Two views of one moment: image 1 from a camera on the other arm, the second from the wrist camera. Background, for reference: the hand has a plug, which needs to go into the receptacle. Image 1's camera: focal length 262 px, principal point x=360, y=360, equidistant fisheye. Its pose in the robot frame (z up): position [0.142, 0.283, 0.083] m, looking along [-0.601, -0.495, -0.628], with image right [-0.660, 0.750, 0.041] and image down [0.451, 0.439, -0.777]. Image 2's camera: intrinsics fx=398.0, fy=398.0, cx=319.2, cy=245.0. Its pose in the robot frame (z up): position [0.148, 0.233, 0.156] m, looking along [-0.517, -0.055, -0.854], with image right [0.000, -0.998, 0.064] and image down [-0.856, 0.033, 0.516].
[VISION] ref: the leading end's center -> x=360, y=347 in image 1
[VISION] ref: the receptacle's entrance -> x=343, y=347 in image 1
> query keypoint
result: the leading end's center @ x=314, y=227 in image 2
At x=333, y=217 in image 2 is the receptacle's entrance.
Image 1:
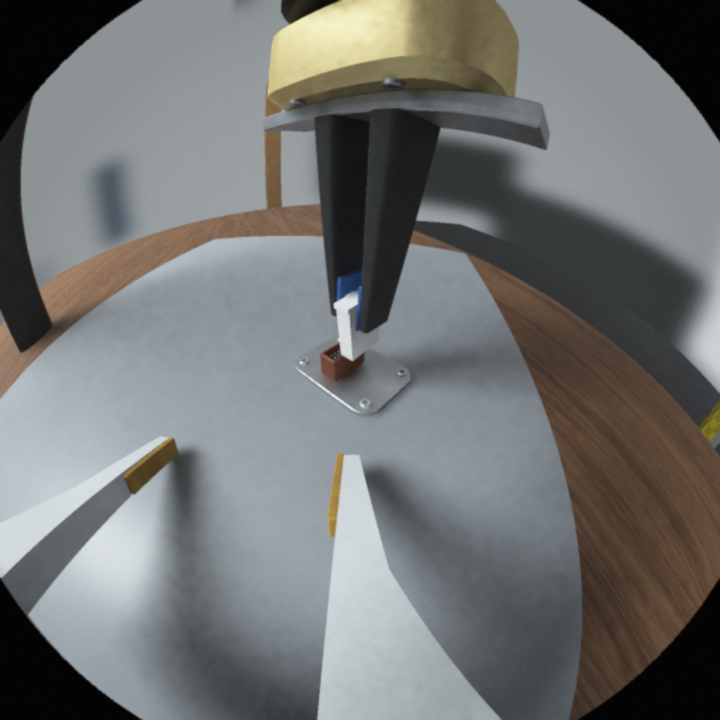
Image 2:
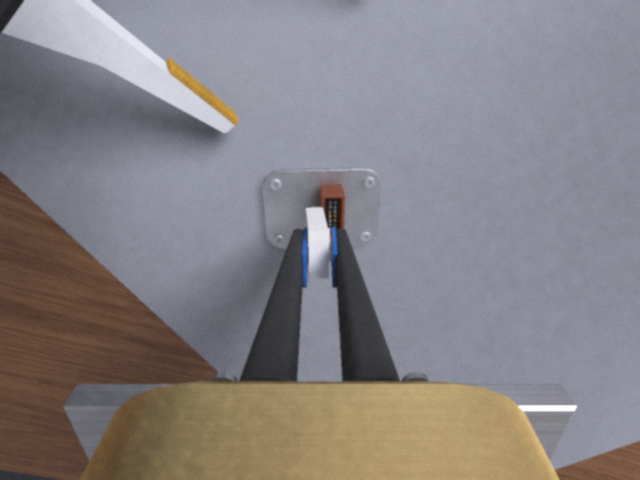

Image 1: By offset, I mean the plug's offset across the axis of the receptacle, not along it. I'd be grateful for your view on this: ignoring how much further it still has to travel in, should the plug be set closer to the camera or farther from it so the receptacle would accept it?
farther
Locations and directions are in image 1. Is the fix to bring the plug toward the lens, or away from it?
Away from the lens, 3.1 mm.
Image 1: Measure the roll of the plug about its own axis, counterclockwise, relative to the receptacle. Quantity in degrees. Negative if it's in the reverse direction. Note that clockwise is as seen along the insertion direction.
0
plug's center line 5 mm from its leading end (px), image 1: x=360, y=338
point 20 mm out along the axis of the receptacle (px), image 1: x=343, y=307
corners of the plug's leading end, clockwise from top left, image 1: x=341, y=354, x=367, y=335, x=378, y=341, x=352, y=361
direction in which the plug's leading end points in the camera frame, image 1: [0.03, 0.73, 0.68]
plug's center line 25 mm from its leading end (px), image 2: x=319, y=255
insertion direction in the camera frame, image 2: [-0.06, -0.52, 0.85]
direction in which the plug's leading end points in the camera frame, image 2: [-0.07, -0.43, 0.90]
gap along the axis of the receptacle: 0.26 cm
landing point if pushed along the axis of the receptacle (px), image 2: x=314, y=224
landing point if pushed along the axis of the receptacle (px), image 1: x=360, y=352
